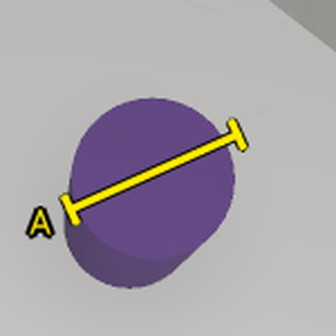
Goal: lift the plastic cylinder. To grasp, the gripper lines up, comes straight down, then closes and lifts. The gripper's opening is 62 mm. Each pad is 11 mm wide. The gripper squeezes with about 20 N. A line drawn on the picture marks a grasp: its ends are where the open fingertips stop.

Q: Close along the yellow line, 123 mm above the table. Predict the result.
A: The fingers miss it, and close on air.
